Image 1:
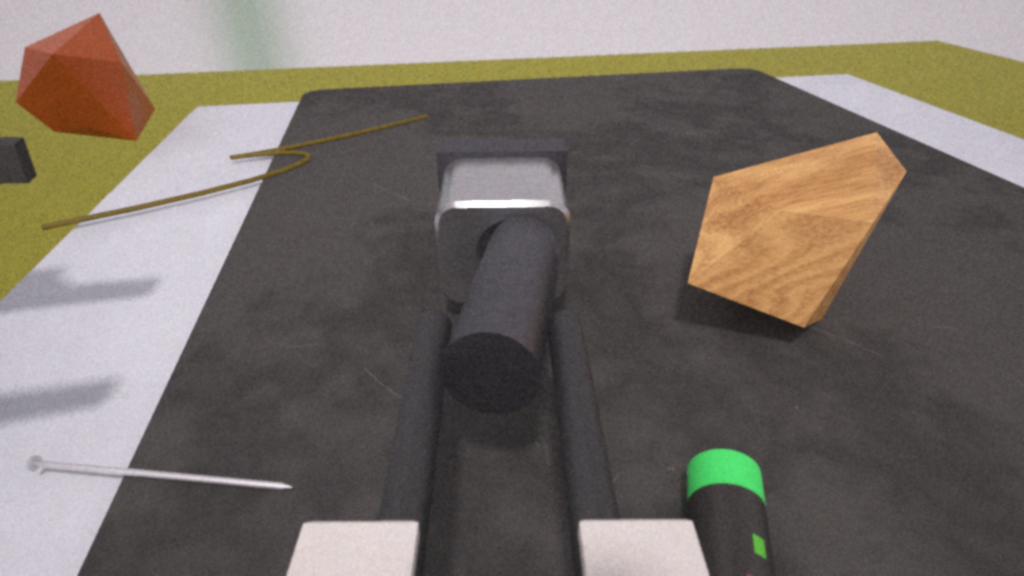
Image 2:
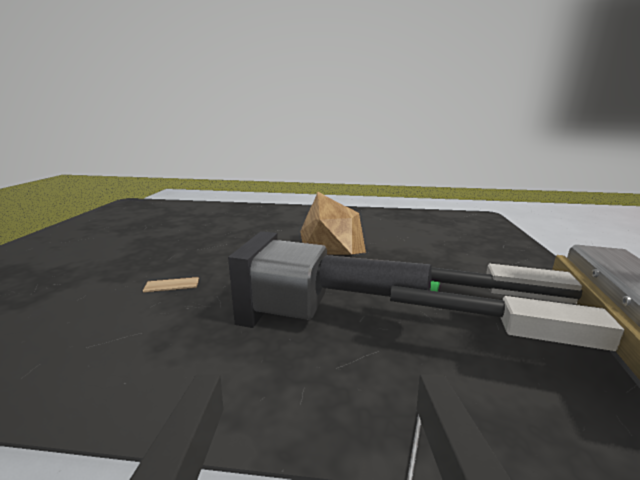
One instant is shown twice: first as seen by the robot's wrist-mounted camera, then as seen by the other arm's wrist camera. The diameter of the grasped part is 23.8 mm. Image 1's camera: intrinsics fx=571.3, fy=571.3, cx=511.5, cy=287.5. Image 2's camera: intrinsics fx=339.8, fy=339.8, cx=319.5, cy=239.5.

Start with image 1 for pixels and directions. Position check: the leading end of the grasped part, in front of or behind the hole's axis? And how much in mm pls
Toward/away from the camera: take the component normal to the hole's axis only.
In front, 3 mm
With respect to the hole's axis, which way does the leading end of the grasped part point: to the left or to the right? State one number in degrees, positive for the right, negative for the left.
8
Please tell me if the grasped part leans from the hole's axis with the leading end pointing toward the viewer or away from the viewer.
Away
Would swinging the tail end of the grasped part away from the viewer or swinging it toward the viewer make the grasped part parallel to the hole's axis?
Away
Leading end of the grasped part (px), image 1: (523, 249)
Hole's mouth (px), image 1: (512, 252)
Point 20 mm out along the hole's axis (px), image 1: (513, 283)
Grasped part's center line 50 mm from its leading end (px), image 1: (503, 326)
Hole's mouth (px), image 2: (320, 277)
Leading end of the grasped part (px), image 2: (326, 271)
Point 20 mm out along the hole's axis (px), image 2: (347, 281)
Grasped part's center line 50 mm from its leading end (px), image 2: (395, 279)
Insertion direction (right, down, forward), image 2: [-0.97, -0.10, 0.24]
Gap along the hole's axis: 3 mm
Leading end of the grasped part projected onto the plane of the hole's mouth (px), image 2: (321, 271)
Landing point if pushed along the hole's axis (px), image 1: (523, 244)
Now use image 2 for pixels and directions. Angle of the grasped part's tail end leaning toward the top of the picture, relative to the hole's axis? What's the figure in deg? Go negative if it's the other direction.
1
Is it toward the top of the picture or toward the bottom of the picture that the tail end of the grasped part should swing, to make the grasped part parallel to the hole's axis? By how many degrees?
Down, 1 degree
